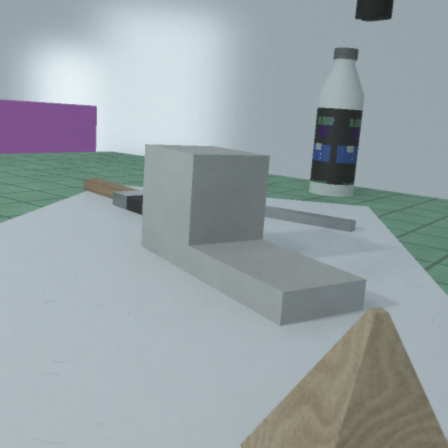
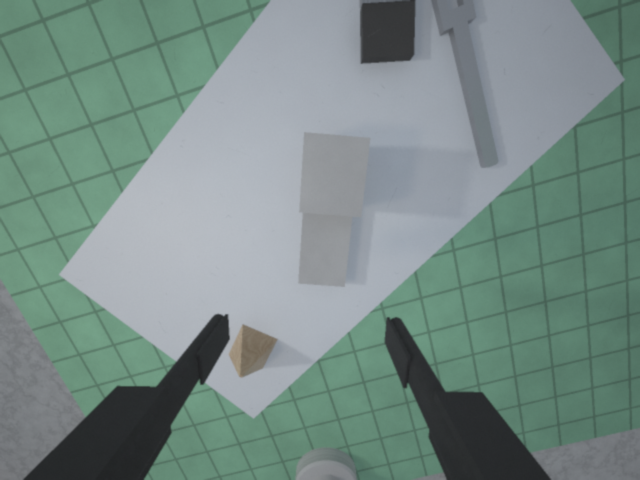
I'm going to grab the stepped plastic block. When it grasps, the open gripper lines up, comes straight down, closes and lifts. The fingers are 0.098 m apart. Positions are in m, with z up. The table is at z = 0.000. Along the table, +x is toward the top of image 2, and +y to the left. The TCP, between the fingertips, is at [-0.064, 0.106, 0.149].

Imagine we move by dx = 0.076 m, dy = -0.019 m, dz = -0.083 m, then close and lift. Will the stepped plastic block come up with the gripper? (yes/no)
yes

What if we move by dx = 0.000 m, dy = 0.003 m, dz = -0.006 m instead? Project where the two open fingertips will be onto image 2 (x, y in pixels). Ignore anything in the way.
[227, 321] and [377, 324]

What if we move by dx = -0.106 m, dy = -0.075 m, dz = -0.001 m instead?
[345, 456] and [479, 458]

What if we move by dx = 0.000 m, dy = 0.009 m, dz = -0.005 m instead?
[218, 321] and [369, 324]

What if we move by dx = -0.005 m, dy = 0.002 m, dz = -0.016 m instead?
[235, 320] and [375, 322]
